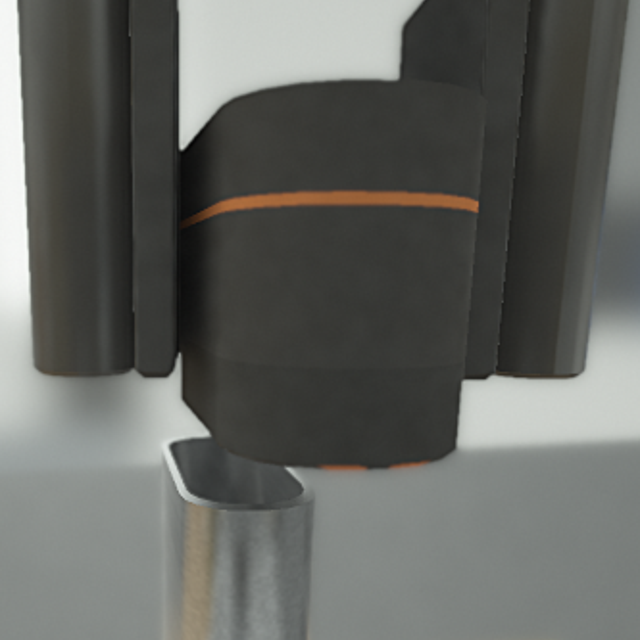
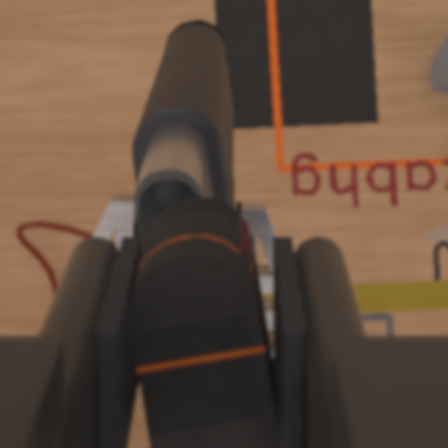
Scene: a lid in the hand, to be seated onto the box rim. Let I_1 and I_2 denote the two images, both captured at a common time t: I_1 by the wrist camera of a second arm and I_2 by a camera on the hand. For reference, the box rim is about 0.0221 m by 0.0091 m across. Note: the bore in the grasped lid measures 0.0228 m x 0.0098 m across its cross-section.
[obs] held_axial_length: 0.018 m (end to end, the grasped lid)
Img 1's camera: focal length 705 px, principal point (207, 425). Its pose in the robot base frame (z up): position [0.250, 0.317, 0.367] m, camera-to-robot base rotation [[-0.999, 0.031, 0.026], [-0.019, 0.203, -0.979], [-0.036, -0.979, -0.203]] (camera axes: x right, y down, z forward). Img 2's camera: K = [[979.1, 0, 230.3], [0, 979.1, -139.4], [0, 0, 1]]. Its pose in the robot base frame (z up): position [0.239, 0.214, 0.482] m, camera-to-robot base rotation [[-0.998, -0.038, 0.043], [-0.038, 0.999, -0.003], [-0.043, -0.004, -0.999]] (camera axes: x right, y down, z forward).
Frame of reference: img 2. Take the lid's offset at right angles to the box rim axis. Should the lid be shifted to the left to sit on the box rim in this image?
Yes

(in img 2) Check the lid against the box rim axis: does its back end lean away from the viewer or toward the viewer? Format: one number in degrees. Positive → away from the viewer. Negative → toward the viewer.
0

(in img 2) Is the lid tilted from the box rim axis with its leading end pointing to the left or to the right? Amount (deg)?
0 deg

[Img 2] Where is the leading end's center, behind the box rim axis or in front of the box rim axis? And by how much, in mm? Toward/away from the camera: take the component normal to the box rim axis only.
Behind, 4.1 mm

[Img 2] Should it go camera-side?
Yes.

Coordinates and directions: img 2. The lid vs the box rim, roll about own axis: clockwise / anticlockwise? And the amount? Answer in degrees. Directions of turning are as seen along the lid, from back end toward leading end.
Anticlockwise, 2 deg

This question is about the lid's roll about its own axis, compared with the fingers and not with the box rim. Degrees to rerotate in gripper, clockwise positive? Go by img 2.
+10°

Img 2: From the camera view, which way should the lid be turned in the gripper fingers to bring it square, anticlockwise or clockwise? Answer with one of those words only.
clockwise
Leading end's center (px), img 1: (296, 419)
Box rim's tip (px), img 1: (228, 464)
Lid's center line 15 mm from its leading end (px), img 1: (304, 191)
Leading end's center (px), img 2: (207, 301)
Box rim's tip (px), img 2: (175, 252)
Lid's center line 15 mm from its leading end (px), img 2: (204, 362)
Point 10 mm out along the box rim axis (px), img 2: (170, 285)
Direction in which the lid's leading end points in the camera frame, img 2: [0.00, 0.00, 1.00]
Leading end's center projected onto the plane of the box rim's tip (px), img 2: (208, 286)
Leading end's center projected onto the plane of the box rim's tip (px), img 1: (294, 481)
